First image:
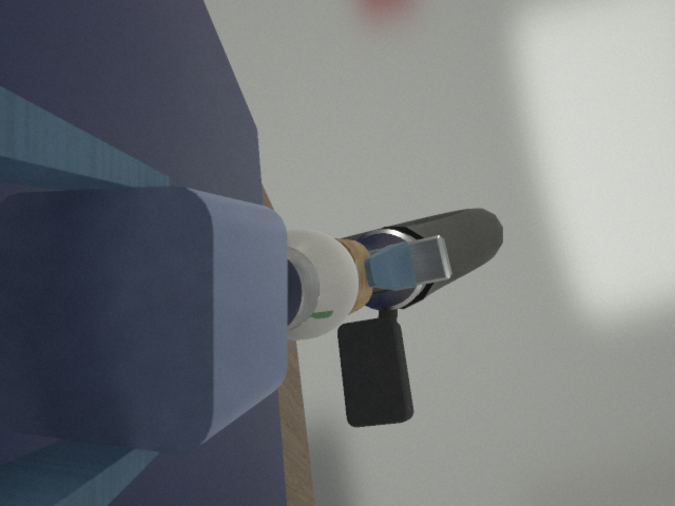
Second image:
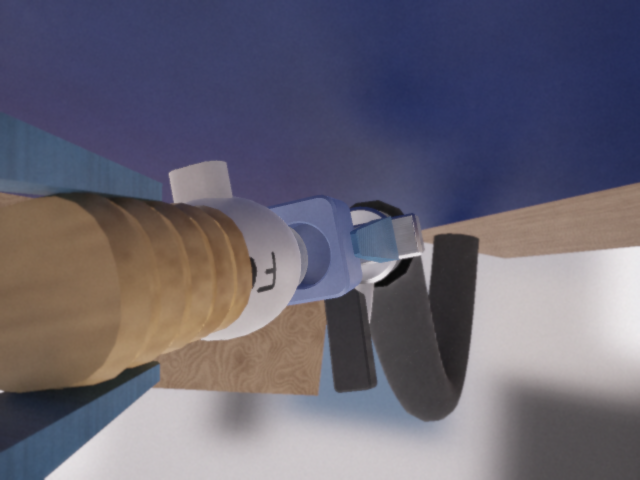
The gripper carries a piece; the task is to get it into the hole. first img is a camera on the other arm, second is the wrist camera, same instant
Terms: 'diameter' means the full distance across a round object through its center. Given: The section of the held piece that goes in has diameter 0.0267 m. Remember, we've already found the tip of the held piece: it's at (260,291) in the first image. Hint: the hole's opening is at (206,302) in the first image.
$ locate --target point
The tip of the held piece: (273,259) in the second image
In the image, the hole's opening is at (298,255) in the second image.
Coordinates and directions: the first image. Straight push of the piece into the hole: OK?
Yes. It's lined up and straight, so push it straight in.
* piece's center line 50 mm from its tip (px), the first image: (315,281)
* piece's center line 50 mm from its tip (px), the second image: (198,270)
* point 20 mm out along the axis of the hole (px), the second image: (282,257)
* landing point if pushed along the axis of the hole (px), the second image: (298,255)
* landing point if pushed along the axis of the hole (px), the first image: (206,302)
